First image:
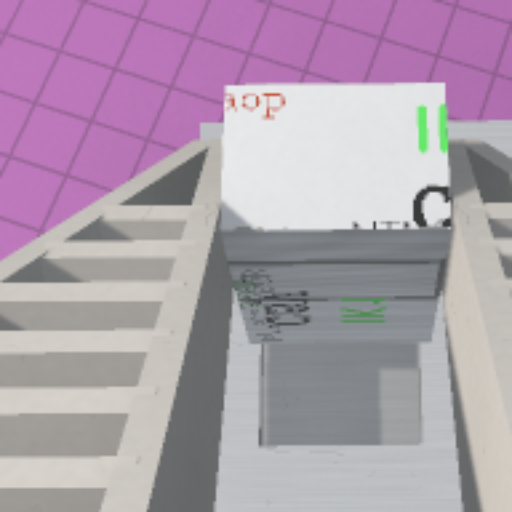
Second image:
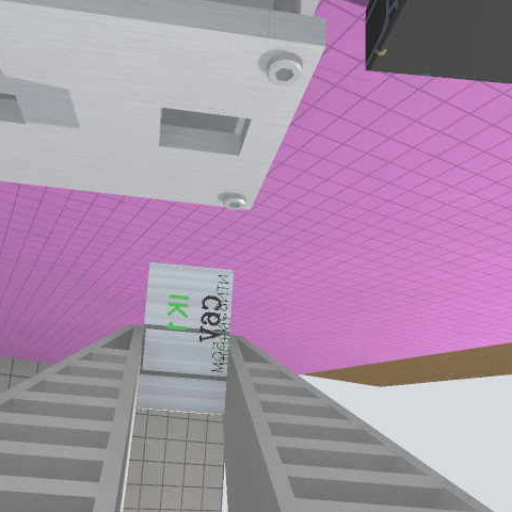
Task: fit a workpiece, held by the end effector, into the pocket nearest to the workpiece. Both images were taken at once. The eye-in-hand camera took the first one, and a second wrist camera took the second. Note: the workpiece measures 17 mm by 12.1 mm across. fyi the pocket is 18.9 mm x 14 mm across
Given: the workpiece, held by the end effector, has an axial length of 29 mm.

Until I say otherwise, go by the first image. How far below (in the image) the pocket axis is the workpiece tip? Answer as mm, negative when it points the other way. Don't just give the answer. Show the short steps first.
Leading end at (340, 281), pocket at (340, 384)
Gap along the axis ≈ 31.4 mm
Pushed straight in, it lands at (341, 353)
Its miss has a component of 31.0 px toward the top of the picture
Scale that way ≈ 8.45 px/mm
Offset = 31.0 / 8.45 = 3.7 mm
Final answer: -3.7
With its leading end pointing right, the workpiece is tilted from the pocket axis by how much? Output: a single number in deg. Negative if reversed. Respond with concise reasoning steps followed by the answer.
Leading end at (340, 281)
20 mm back along its center line: (337, 200)
If it were straight, that would be at (339, 214)
The difference has a component of 2.0 px left
At about 12.32 px/mm, that's 2.0 / 12.32 = 0.2 mm
Its tail end leans asin(0.2 / 20) = 1° that way, so its leading end points right
Final answer: 1
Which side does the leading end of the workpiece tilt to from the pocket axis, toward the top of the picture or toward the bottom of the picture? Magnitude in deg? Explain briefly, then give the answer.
Leading end at (340, 281)
20 mm back along its center line: (337, 200)
If it were straight, that would be at (339, 214)
The difference has a component of 14.0 px toward the top of the picture
At about 11.67 px/mm, that's 14.0 / 11.67 = 1.2 mm
Its tail end leans asin(1.2 / 20) = 3° that way, so its leading end points toward the bottom of the picture
Final answer: down, 3°
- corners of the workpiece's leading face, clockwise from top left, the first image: (252, 223), (426, 222), (431, 342), (249, 344)
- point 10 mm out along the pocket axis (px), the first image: (340, 366)
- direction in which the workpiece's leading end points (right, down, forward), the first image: [0.00, 0.43, 0.90]
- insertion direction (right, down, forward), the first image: [-0.01, 0.37, 0.93]
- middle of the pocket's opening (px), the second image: (202, 133)
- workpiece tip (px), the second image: (189, 274)
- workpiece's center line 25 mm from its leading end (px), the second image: (180, 392)
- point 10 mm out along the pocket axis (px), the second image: (199, 174)
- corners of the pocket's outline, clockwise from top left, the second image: (160, 107), (251, 119), (239, 155), (158, 145)
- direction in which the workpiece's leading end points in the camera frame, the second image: [0.08, -0.98, 0.16]
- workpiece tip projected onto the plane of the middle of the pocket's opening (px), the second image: (200, 142)
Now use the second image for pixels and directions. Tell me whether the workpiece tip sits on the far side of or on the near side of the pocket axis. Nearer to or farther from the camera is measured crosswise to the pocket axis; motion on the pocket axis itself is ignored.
far side
